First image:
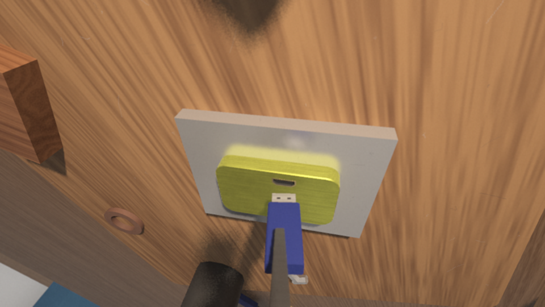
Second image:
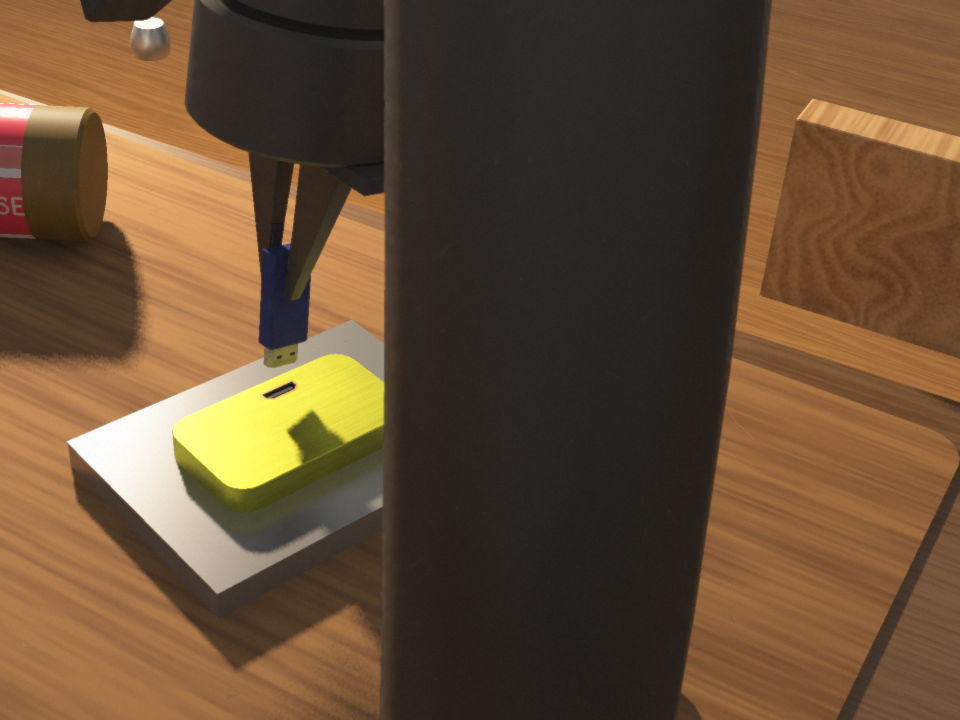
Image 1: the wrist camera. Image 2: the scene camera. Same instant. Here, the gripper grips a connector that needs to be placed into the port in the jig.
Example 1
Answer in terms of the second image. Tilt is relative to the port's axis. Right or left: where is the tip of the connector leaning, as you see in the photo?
left
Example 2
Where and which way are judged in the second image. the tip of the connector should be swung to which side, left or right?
right
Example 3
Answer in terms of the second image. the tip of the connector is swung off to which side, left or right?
left
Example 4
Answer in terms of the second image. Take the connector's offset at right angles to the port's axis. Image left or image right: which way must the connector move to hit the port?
Image left
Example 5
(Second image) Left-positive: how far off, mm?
-0.9 mm
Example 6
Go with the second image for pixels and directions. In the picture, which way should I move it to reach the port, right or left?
left
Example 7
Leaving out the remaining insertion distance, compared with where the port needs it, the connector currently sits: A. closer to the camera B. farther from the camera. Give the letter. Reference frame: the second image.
B
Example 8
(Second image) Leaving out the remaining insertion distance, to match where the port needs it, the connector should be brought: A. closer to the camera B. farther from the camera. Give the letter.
A
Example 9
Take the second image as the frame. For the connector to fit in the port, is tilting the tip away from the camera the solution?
Yes
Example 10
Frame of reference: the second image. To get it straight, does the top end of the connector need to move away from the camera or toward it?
Toward
